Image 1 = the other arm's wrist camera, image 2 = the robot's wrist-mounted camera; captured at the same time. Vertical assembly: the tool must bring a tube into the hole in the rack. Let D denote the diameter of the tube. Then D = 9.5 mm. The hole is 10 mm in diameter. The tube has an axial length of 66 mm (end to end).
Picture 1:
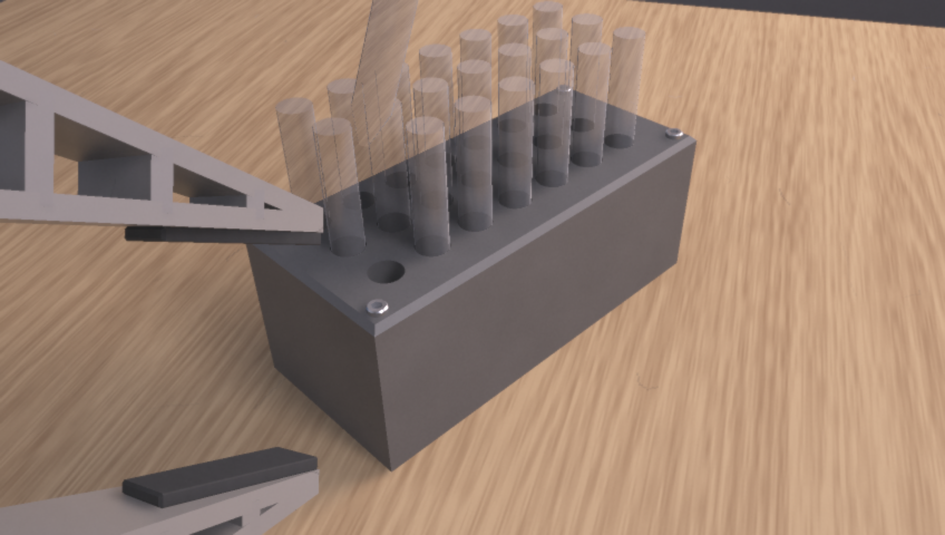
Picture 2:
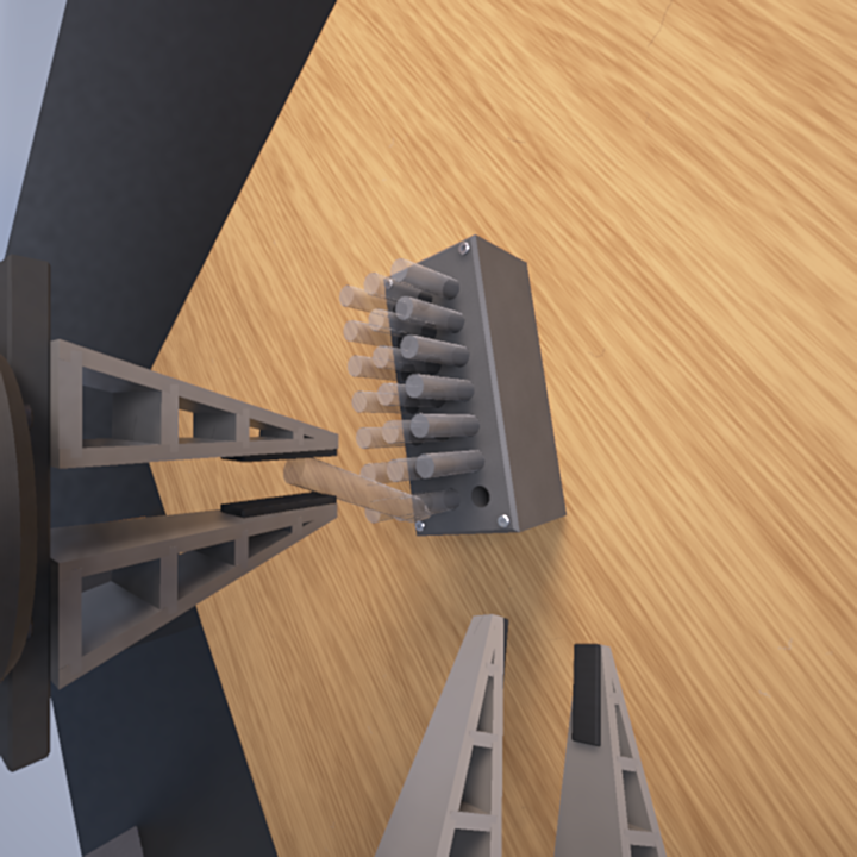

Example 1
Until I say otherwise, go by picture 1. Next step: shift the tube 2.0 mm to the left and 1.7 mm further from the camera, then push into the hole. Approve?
Not yet. That move goes the wrong way. Swing the tube's rear end 18° to the left and 9° nearer to the camera, pivoting on its tip. Shift the tube 2.0 mm to the right and 1.7 mm further from the camera. Then slide it straight in.
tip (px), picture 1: (363, 144)
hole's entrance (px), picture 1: (386, 271)
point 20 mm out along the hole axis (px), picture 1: (379, 207)
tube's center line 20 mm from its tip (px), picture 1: (382, 60)
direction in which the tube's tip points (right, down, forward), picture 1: [-0.26, 0.87, 0.42]
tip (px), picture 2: (428, 514)
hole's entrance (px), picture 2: (480, 496)
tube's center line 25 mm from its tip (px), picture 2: (386, 500)
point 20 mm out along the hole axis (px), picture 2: (454, 502)
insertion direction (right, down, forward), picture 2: [0.62, -0.01, 0.78]
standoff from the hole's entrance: 38.6 mm
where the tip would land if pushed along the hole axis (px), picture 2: (481, 502)
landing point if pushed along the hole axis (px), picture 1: (378, 276)
